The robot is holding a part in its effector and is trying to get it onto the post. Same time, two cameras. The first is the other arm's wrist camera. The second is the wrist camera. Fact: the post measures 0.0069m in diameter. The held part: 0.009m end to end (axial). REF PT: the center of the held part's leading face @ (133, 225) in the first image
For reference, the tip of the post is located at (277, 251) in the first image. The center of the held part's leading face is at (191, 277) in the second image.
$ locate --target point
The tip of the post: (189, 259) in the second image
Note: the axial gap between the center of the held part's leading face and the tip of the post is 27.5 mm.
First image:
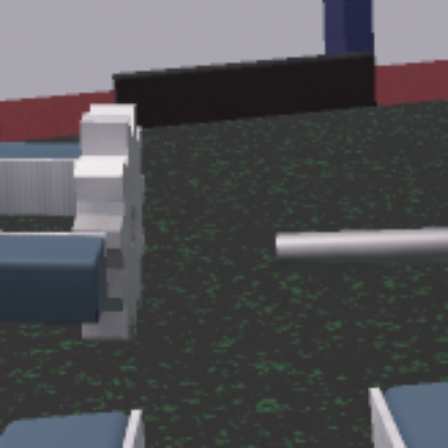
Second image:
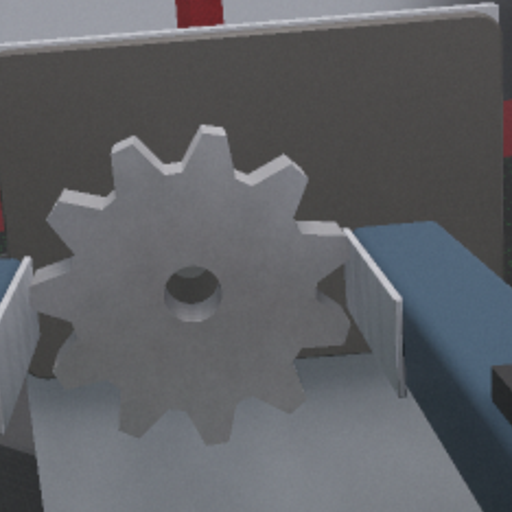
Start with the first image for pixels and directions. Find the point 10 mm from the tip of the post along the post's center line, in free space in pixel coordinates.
(226, 253)
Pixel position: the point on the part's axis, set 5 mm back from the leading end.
(107, 224)
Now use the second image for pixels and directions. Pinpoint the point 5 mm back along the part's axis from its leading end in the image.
(192, 287)
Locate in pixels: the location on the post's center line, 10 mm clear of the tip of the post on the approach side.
(189, 279)
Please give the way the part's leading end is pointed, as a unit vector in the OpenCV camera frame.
[-0.04, -0.19, 0.98]
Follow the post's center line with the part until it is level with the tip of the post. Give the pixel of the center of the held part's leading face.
(191, 223)
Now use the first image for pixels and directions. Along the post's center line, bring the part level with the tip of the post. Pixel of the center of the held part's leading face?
(275, 220)
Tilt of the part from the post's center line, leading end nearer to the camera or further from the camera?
Further
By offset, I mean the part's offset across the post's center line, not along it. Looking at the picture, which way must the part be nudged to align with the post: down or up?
Down
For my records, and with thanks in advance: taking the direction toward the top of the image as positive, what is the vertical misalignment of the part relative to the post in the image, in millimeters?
+6 mm
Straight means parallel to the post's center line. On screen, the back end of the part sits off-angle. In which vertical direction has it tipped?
Up
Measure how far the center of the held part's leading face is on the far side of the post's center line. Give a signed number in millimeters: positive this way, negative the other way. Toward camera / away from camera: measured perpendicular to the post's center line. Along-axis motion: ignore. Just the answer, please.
-3
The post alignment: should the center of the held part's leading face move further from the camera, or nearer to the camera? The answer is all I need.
Further
